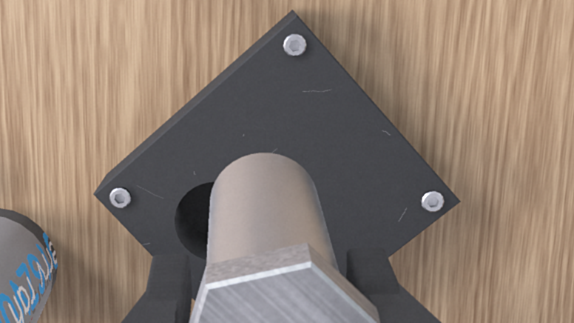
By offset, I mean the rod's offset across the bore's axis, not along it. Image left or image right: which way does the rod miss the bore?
Image right
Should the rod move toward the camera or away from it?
away
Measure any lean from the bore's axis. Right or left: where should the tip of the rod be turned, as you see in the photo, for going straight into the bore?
right
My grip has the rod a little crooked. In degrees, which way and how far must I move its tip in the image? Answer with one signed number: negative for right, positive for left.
-2°
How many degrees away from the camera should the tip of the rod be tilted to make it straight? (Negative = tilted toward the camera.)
6°
